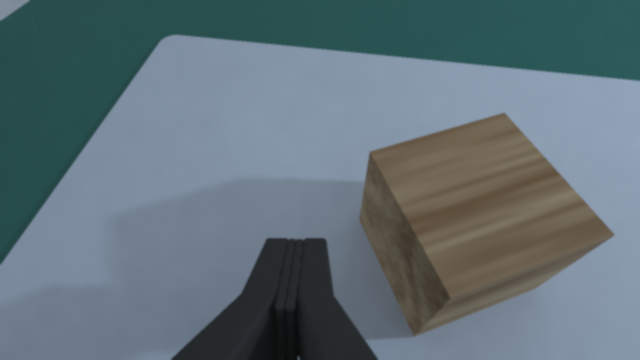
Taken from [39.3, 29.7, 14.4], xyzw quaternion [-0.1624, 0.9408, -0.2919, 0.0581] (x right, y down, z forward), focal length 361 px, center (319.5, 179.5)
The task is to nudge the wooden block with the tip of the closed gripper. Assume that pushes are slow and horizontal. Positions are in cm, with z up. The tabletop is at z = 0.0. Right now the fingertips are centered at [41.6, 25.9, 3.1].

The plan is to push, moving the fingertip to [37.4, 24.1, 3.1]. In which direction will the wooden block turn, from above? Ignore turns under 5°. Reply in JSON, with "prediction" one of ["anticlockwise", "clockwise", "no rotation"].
{"prediction": "anticlockwise"}

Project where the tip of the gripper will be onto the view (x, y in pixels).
[436, 257]

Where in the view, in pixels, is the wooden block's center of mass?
[458, 225]

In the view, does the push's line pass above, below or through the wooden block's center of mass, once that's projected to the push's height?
Below it
